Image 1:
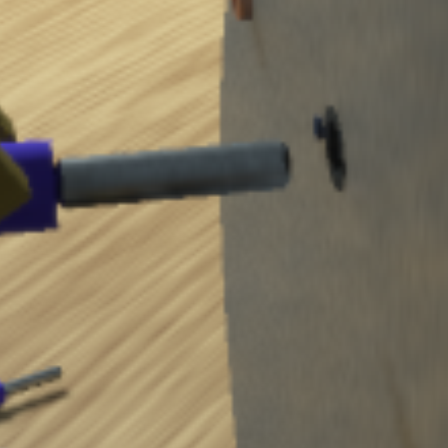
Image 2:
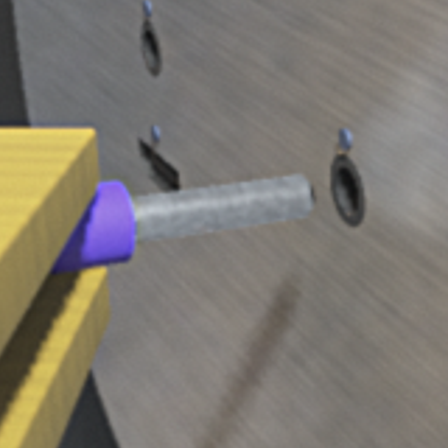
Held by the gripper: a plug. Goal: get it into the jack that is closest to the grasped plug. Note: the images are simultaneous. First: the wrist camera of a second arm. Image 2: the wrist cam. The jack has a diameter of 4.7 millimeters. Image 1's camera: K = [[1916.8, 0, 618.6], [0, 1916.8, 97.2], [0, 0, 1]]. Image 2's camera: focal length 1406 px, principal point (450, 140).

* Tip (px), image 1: (288, 163)
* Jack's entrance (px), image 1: (334, 148)
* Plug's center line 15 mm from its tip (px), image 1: (94, 181)
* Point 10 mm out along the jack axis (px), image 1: (209, 163)
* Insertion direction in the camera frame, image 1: [0.93, -0.11, 0.34]
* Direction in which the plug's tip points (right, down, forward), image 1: [0.96, -0.08, 0.28]
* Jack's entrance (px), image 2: (347, 190)
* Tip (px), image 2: (307, 195)
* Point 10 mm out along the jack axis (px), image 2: (249, 211)
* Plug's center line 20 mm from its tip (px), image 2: (97, 225)
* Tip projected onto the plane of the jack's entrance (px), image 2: (343, 187)
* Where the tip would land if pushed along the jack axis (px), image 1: (335, 158)
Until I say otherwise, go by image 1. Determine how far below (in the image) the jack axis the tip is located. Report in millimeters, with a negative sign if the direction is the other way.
+0.8
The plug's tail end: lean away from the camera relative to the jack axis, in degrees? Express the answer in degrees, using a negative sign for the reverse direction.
+4
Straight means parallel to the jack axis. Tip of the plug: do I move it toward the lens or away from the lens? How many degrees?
Away from the lens, 4°
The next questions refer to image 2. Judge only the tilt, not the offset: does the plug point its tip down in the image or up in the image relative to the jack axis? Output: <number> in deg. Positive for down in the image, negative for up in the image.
+4
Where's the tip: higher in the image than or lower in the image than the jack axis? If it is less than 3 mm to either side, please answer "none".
none
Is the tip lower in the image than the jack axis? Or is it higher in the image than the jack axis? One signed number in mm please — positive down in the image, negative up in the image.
-0.3
